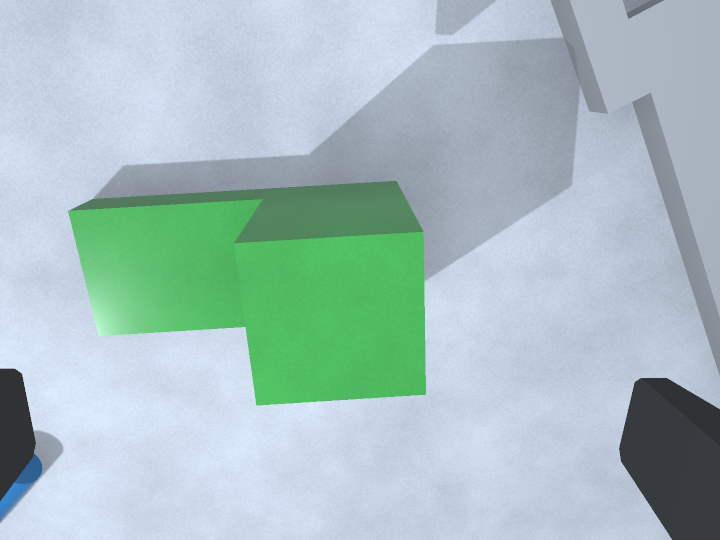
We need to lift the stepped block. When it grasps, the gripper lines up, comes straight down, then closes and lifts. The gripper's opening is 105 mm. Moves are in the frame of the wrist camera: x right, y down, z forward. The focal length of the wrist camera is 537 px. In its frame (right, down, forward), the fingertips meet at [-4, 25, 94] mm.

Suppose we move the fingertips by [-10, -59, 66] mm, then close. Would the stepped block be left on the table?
Yes.
